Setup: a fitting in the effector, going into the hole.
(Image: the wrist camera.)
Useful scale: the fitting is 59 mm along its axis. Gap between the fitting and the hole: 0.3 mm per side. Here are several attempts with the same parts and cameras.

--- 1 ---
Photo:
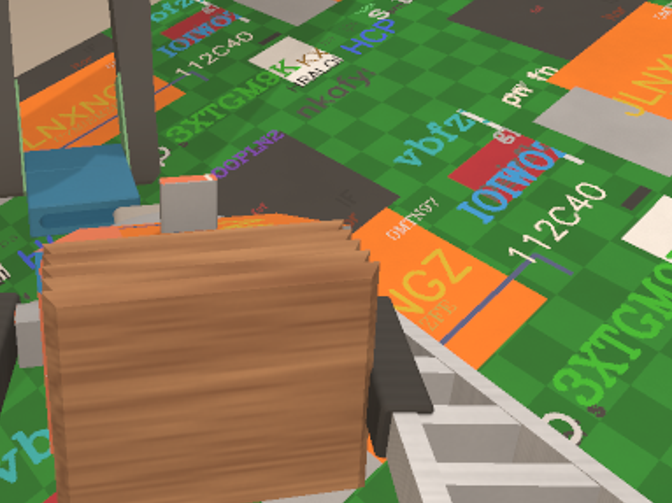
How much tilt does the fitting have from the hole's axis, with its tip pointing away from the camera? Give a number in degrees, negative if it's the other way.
8
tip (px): (156, 210)
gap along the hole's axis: 0.7 mm

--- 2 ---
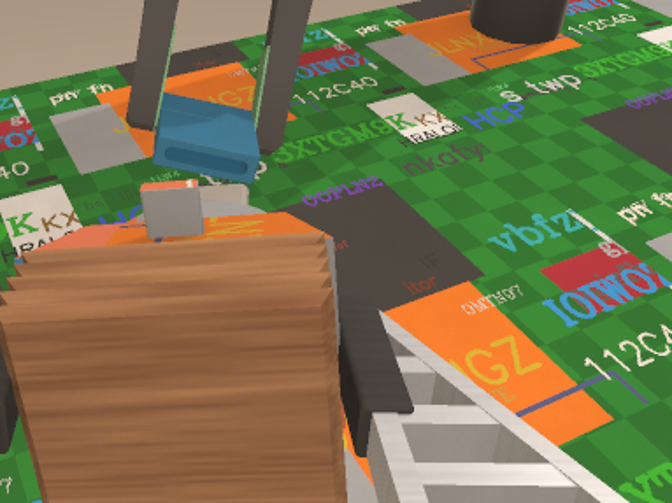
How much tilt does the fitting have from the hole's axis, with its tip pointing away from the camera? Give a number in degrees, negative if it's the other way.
1
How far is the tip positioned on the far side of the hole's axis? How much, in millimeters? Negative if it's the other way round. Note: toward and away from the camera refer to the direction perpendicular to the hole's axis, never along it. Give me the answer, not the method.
1.7
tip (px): (205, 191)
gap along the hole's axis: 9.7 mm
